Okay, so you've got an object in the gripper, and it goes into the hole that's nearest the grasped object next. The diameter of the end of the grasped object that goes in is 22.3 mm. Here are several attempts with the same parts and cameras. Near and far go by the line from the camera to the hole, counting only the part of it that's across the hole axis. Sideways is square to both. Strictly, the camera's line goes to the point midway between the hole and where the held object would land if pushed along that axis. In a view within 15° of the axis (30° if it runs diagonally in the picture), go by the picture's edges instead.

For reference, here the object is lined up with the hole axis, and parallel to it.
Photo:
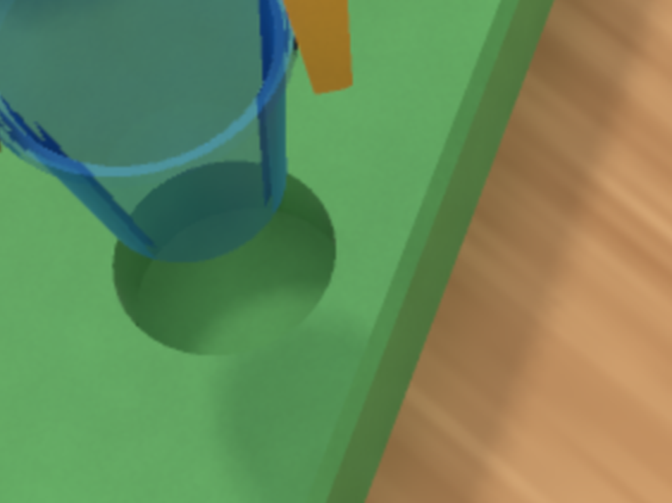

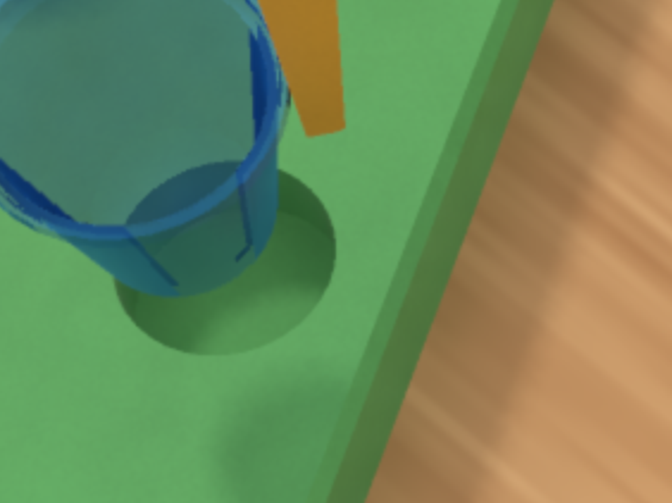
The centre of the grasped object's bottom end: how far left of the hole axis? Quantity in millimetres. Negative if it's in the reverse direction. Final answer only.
+2.5
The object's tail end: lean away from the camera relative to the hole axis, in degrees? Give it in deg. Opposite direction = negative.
-5
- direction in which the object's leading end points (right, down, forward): [-0.01, 0.33, 0.94]

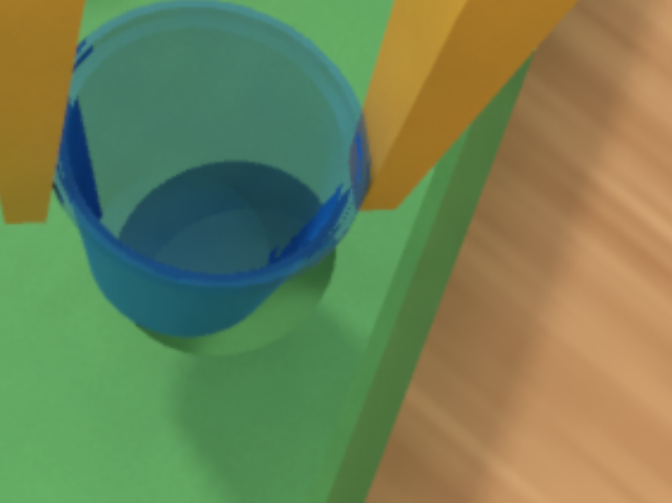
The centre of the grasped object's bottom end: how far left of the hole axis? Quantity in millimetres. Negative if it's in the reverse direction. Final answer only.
+4.4
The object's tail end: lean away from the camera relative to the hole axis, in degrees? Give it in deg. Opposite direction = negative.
-12
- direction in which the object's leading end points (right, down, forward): [-0.32, 0.33, 0.89]

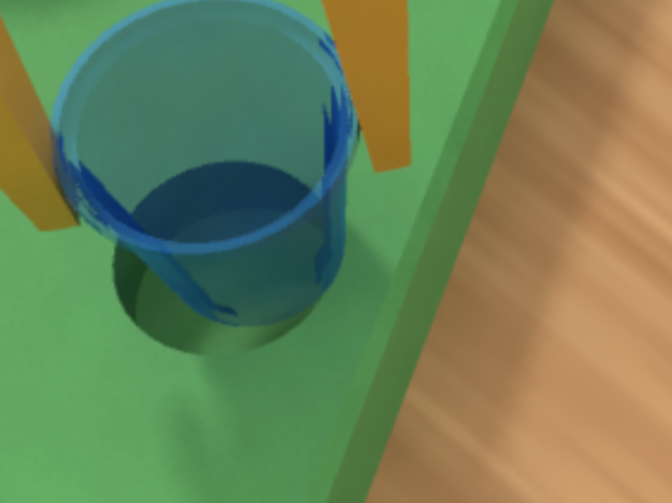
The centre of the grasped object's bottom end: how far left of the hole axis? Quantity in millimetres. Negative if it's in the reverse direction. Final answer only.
-3.9
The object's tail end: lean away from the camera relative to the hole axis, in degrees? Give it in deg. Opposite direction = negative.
0
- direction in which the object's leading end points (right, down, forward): [0.01, 0.42, 0.91]
